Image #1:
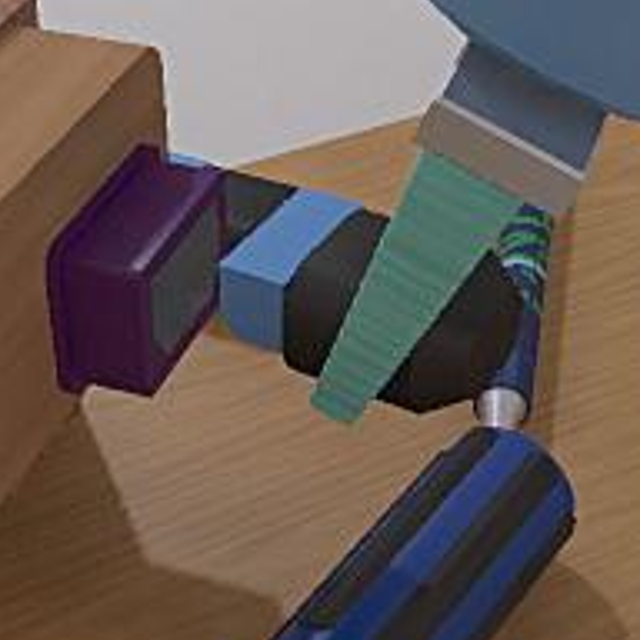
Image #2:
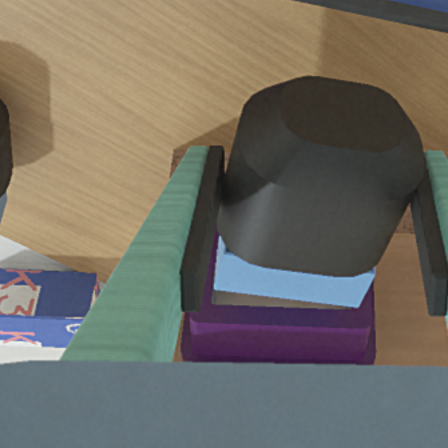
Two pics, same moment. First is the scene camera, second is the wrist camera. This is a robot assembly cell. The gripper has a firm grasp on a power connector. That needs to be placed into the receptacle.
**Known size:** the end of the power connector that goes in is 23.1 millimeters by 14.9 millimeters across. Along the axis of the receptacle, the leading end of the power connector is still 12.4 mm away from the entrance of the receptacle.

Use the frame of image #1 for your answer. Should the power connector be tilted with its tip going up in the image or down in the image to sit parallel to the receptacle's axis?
Down
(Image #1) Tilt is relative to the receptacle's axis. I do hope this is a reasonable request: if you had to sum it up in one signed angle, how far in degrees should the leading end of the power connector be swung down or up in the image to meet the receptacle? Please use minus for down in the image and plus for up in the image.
-6°
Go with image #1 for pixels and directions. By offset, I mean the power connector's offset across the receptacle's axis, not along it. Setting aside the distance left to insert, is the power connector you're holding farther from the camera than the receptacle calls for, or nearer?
Nearer
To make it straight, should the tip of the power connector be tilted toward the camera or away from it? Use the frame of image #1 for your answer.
The tip should be tilted 7° toward the camera.
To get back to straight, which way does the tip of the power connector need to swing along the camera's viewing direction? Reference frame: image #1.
Toward the camera
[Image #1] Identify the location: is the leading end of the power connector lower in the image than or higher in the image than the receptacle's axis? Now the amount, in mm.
Higher, 4.4 mm
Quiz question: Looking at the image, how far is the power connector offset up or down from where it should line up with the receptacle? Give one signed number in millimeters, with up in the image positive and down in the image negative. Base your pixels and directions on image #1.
+4.4 mm
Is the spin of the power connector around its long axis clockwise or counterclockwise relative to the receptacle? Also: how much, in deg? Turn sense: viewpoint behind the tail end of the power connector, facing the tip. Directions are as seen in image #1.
0°
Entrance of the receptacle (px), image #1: (187, 282)
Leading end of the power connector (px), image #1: (262, 266)
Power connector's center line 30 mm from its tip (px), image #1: (449, 327)
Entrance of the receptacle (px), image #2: (283, 267)
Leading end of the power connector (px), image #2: (288, 258)
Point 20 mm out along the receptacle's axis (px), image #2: (287, 201)
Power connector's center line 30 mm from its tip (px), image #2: (331, 144)
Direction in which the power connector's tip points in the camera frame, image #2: [-0.23, 0.69, 0.69]
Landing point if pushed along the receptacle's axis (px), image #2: (285, 297)
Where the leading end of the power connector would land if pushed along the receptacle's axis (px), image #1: (183, 251)
